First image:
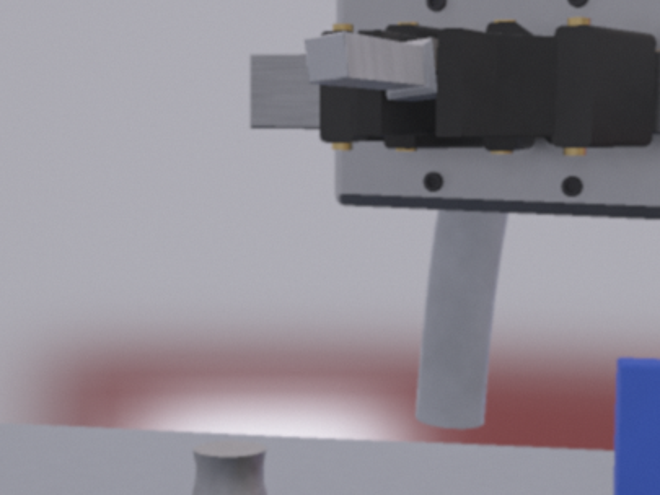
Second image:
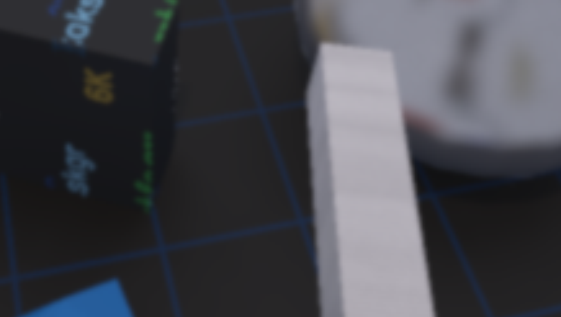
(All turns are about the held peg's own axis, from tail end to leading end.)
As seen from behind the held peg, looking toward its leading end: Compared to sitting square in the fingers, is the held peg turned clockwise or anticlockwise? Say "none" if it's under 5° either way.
Clockwise
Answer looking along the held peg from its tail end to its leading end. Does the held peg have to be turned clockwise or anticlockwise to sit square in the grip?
Anticlockwise
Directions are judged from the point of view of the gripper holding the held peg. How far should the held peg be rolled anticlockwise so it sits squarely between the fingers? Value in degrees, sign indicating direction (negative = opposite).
7
